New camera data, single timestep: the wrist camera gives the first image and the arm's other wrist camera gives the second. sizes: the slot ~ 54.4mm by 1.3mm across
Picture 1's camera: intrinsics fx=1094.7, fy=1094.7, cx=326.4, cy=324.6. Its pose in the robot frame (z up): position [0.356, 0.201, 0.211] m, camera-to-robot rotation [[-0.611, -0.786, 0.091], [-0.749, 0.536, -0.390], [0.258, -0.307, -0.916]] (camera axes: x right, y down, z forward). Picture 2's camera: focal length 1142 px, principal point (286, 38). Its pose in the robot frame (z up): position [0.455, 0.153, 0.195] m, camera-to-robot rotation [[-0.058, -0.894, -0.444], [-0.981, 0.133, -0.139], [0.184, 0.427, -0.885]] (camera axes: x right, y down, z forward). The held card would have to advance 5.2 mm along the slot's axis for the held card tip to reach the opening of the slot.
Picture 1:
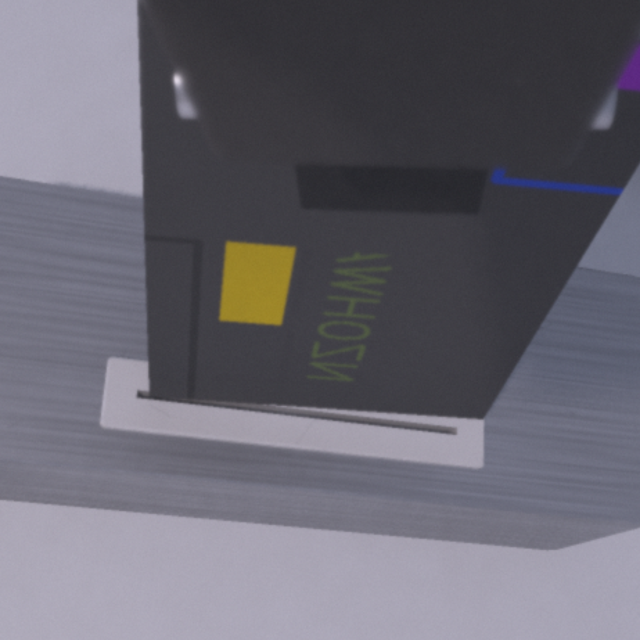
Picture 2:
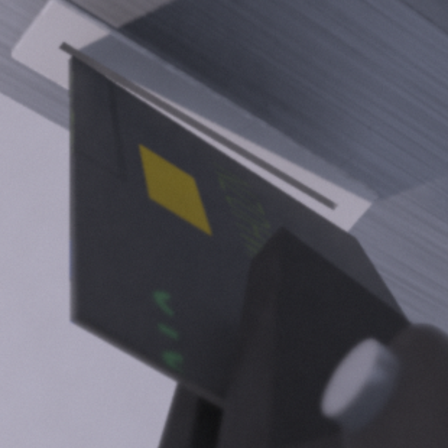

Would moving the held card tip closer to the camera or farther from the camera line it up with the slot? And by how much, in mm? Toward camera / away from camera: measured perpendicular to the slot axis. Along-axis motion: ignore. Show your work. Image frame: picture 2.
Picture 2: leading end at (218, 152), slot at (206, 131)
Picture 1: leading end at (318, 406), slot at (302, 413)
Let g be the gap along the axis, d the offset away from picture 2's camera, and s the offset to the right in picture 2
s ≈ 1.0 mm
In picture 2 it looks 3.5 mm out along the axis: 0.51 g + 0.86 d = 3.5
In picture 1 it looks 1.0 mm across the axis (down is positive): 1.0 d = 1.0
Solving: g = 5.2 mm, d = 1.0 mm
Answer: 1.0 mm closer
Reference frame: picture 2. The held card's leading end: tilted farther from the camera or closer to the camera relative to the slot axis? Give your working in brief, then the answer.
If it were straight, the held card would be seen about 32° from end-on
It's seen about 19° from end-on
Its rear end leans 32 - 19 = 13° closer to the camera, so its leading end points farther from the camera
Answer: Farther
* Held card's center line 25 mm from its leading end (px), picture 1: (340, 331)
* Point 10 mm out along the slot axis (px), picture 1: (317, 398)
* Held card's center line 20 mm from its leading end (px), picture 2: (236, 197)
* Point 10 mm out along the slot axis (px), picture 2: (215, 164)
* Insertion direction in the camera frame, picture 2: [-0.18, -0.43, 0.89]
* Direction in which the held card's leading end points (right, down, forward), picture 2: [-0.18, -0.21, 0.96]
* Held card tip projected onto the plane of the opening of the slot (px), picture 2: (214, 135)
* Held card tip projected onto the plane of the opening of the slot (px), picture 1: (310, 413)
